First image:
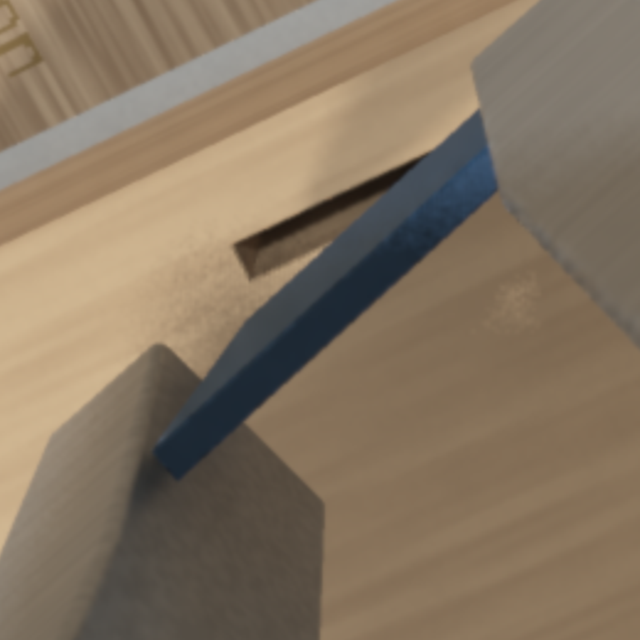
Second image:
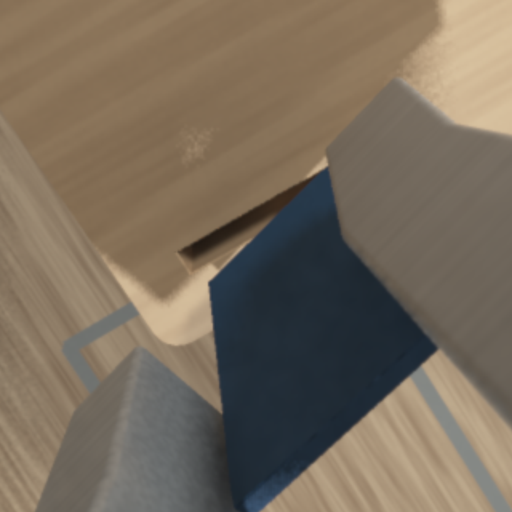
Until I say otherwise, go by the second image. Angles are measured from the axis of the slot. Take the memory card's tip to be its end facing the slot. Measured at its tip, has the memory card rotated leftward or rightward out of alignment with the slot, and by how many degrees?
Leftward, 3°
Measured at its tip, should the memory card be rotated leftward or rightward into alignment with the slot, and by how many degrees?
Rightward, 3°
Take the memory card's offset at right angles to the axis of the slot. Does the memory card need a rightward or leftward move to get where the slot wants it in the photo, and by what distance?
Leftward, 1.0 mm
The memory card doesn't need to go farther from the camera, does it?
Yes, it does.
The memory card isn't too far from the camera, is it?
No, it isn't.
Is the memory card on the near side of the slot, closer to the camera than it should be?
Yes
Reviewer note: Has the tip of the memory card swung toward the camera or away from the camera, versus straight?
The tip has swung 9° toward the camera.
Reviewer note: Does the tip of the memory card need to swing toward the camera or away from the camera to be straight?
The tip needs to swing 9° away from the camera.
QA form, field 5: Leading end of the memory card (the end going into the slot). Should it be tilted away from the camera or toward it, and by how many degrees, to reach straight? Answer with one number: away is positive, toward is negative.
9°
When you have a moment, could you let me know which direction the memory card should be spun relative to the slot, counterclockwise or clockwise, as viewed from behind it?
Clockwise
